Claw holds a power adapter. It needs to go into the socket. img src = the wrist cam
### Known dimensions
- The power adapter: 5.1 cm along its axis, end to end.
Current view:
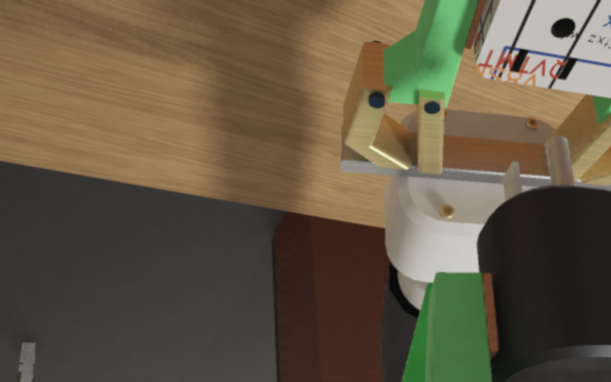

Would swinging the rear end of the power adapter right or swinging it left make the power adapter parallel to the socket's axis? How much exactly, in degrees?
0.0°
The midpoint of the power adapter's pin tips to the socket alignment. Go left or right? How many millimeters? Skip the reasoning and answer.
6 mm right
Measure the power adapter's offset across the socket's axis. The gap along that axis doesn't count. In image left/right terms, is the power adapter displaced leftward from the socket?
Yes
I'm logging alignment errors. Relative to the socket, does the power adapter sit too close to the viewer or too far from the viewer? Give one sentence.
It sits too far from the viewer.
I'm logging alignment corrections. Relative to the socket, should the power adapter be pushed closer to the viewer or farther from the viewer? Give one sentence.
It should be pushed closer to the viewer.
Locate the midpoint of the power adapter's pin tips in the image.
x=545, y=158
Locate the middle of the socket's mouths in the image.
x=552, y=48
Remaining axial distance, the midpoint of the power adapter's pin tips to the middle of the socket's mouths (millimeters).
28 mm
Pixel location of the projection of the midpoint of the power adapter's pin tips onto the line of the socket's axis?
x=569, y=144
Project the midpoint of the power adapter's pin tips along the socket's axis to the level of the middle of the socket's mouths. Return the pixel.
x=530, y=63
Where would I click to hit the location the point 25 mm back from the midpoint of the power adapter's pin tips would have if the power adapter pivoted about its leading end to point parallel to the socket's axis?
x=560, y=258
